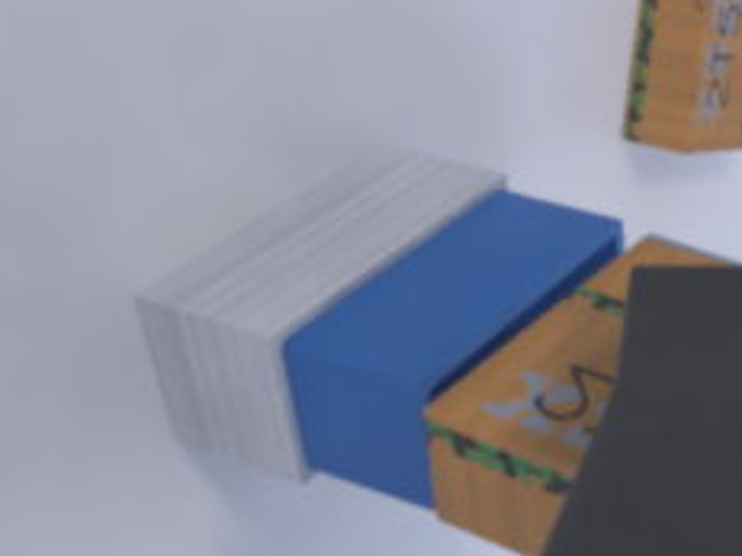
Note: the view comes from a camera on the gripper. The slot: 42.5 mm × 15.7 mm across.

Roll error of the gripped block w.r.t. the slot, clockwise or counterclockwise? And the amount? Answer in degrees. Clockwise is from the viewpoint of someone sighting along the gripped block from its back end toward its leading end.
0°
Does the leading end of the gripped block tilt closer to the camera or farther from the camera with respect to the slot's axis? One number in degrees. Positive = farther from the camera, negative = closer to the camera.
0
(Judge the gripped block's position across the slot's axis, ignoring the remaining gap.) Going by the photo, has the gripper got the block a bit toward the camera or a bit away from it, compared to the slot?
A bit toward the camera, 25 mm.
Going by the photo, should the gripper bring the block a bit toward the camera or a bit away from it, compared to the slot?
A bit away from the camera, 25 mm.
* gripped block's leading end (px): (546, 365)
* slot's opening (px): (535, 358)
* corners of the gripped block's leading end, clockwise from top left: (424, 409), (643, 237), (642, 330), (435, 511)
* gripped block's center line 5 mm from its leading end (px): (584, 379)
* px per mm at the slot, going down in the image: 7.8
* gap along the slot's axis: 16 mm
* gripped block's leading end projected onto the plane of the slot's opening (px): (428, 330)
